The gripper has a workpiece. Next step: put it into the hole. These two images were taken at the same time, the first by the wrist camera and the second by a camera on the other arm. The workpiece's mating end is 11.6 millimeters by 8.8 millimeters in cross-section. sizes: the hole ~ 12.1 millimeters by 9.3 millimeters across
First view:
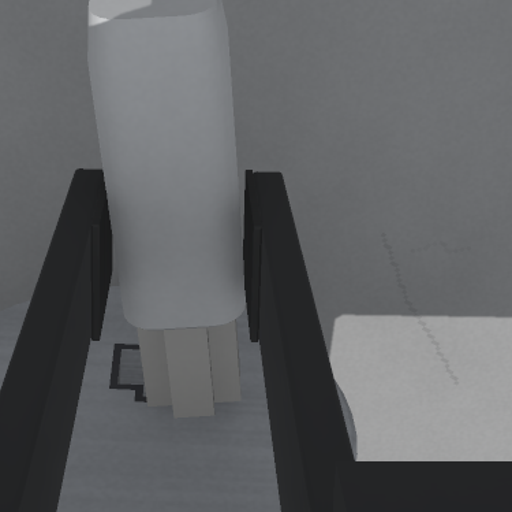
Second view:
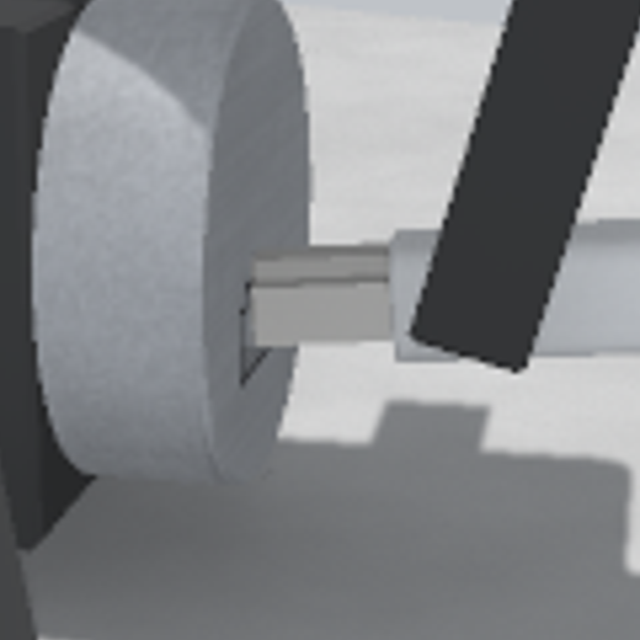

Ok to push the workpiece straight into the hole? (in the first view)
Not yet. Swing the workpiece's back end 8 degrees to the right and 4 degrees away from the viewer, pivoting on its tip. Move the workpiece 3.8 mm to the left and 4.5 mm away from the viewer. Then guide it straight in.
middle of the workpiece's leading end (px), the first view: (194,386)
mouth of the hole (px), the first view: (166,368)
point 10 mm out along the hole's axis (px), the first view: (170,306)
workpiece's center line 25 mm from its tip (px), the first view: (178,228)
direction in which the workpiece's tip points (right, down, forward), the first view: [0.04, 0.82, 0.58]
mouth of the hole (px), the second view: (254,332)
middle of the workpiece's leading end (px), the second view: (256,303)
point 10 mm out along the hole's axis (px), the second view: (342,337)
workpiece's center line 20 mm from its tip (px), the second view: (440,294)
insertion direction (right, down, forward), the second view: [-0.94, -0.06, 0.34]
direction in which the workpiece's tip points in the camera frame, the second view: [-0.97, 0.05, 0.24]
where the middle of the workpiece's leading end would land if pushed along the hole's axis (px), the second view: (246,302)
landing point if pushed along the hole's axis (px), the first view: (194,393)
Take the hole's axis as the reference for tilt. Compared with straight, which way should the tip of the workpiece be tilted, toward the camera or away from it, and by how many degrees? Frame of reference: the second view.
Away from the camera, 6°
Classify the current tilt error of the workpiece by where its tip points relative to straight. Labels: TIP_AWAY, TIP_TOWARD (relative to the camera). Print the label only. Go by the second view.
TIP_TOWARD
